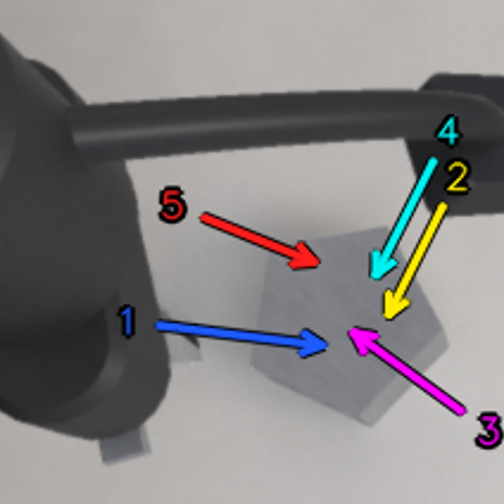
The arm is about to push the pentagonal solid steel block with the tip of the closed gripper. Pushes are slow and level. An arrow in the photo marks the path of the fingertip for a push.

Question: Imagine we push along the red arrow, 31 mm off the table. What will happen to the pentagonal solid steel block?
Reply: It slides, and turns clockwise by about 10° (seen from above).
